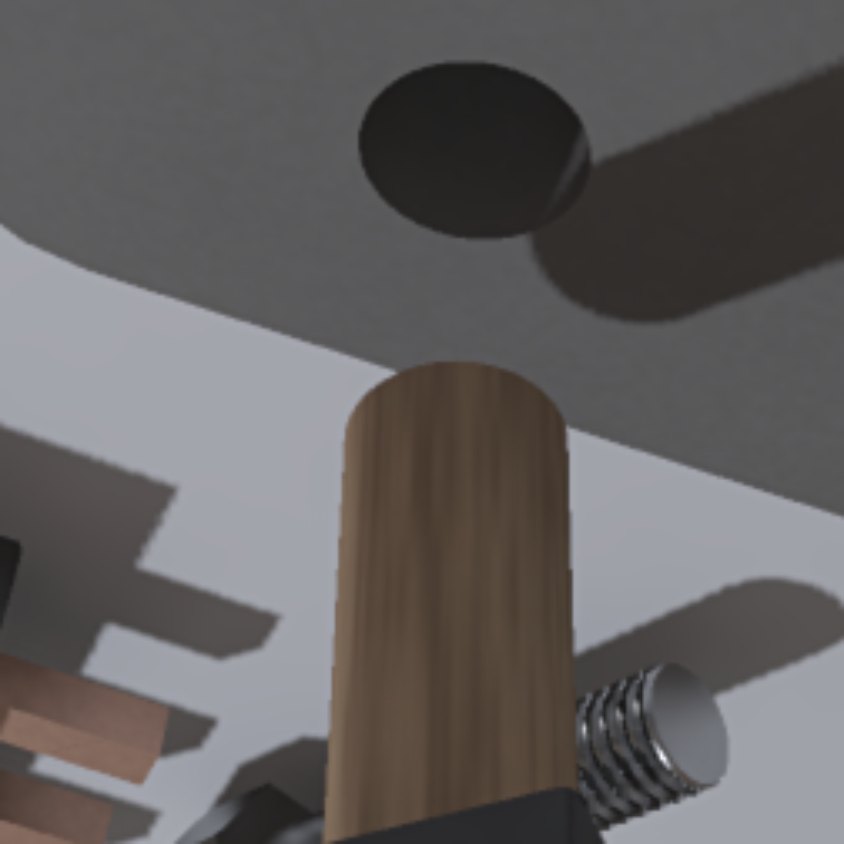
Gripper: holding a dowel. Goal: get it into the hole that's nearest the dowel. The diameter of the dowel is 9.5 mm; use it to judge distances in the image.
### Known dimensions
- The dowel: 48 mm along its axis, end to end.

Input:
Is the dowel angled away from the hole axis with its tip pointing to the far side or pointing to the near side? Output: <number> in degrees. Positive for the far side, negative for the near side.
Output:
4.6
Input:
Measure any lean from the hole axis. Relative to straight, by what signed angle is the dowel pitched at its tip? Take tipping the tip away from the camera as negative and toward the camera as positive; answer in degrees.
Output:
-4.6°
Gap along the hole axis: 8.4 mm
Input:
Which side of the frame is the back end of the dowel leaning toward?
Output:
Right
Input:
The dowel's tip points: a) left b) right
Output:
a
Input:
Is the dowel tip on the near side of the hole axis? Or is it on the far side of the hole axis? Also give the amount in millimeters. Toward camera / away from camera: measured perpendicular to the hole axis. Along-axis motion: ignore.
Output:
8.8 mm to the far side
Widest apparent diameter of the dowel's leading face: 224 px
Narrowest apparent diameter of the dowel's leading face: 161 px
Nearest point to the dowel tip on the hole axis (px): [452, 294]
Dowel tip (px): [455, 444]
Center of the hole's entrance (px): [474, 153]
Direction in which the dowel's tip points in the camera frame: [0.03, -0.75, 0.66]
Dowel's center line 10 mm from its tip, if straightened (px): [429, 628]
